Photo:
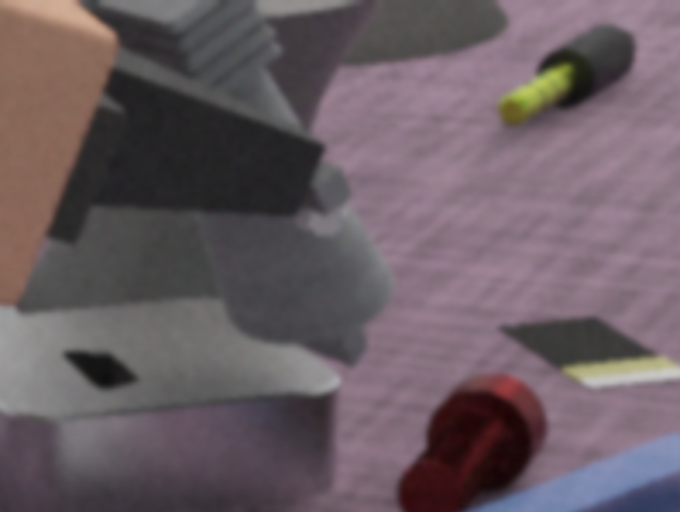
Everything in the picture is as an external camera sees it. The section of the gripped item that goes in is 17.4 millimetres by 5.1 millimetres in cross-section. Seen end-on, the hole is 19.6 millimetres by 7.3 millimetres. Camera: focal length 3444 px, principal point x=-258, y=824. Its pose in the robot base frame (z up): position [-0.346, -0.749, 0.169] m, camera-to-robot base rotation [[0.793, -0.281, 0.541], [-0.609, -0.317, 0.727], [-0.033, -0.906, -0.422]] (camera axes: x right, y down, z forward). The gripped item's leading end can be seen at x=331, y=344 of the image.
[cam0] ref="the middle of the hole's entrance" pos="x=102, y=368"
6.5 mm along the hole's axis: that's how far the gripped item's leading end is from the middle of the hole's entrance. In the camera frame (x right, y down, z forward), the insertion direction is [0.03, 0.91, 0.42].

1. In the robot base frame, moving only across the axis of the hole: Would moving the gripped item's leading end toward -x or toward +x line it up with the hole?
-x

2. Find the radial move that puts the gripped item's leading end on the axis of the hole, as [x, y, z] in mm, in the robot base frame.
[-16.8, 29.1, 0.0]

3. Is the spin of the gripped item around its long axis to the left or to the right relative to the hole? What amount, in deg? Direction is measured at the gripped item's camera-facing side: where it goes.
right, 14°

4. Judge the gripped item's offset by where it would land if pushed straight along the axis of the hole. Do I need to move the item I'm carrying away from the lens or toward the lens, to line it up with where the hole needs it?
I need to move it away from the lens.

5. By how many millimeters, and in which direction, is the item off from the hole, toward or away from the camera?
8.6 mm toward the camera

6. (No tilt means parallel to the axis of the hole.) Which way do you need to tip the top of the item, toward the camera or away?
away

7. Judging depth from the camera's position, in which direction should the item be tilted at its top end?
Away from the camera's position

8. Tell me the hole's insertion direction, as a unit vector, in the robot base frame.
[0.00, 0.00, -1.00]

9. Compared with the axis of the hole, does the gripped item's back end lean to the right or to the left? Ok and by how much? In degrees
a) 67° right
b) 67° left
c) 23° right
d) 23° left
d

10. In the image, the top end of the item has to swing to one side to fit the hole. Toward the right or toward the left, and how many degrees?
Toward the right, 23°

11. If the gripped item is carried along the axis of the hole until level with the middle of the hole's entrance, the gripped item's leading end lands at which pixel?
x=329, y=388
